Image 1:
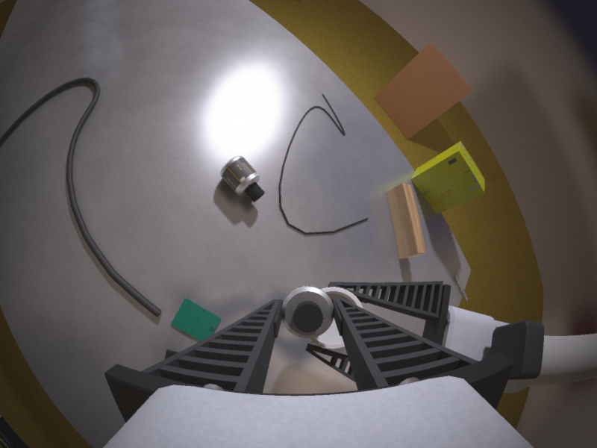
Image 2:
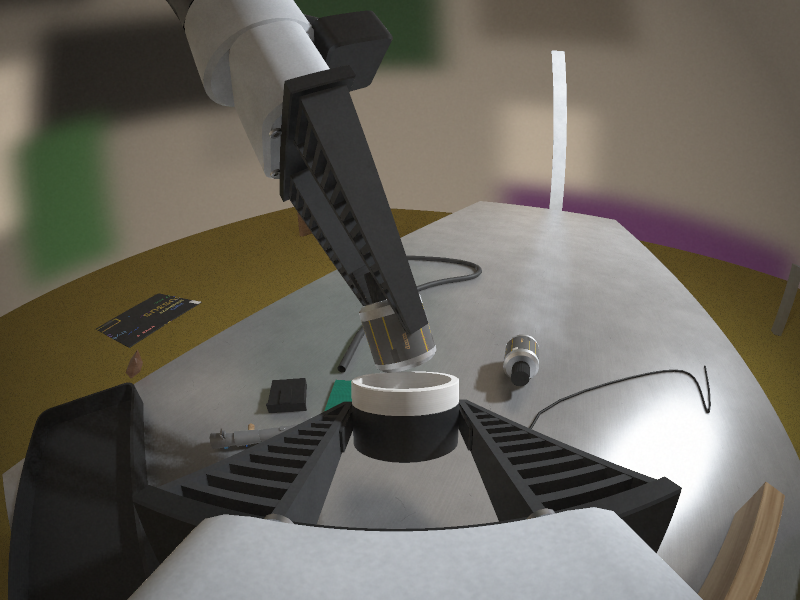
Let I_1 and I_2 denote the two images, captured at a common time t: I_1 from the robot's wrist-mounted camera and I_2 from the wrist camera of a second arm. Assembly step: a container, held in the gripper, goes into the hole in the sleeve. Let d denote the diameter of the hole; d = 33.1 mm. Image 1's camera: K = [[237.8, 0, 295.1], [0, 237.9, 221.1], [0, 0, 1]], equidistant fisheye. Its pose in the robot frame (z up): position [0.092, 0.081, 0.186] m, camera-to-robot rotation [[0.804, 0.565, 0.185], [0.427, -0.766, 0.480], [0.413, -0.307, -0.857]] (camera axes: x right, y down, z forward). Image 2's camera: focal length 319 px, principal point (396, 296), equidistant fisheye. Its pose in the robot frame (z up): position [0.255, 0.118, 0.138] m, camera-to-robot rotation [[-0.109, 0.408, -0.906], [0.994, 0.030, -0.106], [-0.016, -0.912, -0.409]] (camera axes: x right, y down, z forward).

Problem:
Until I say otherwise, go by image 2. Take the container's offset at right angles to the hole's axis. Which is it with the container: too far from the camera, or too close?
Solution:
Too far from the camera, 16.7 mm.
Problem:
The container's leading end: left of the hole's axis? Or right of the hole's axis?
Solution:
right
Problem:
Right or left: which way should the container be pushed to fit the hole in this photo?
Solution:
It should be pushed to the left.
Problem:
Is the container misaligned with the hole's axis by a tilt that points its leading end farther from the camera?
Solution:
yes
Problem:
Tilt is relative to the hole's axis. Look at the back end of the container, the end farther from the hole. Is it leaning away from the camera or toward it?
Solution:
Toward it
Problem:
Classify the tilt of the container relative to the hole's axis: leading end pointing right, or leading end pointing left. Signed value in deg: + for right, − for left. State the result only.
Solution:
+16
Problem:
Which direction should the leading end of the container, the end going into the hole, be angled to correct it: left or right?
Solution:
left
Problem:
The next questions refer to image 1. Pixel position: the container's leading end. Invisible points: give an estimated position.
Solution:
(307, 306)
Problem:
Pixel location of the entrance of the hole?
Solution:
(333, 317)
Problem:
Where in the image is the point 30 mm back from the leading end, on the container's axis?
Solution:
(307, 314)
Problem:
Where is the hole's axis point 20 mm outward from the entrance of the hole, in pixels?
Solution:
(337, 313)
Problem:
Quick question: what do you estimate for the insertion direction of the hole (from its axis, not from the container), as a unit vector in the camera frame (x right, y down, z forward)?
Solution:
[0.05, 0.50, 0.87]
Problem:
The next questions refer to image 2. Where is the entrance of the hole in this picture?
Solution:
(405, 379)
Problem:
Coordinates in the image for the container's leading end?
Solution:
(407, 362)
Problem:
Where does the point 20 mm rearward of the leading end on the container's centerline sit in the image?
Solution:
(393, 316)
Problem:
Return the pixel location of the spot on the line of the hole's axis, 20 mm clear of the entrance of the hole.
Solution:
(404, 323)
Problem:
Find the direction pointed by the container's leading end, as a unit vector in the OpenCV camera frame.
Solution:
[0.29, 0.96, 0.03]
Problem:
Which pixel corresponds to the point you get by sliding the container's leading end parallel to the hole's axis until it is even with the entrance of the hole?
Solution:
(407, 372)
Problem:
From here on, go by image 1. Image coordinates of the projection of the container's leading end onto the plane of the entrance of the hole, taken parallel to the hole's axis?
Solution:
(307, 307)
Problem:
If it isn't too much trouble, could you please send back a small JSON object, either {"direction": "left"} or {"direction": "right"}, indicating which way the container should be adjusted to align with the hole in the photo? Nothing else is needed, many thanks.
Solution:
{"direction": "right"}
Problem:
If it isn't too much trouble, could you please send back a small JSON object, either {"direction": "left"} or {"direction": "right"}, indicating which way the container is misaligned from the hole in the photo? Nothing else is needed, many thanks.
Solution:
{"direction": "left"}
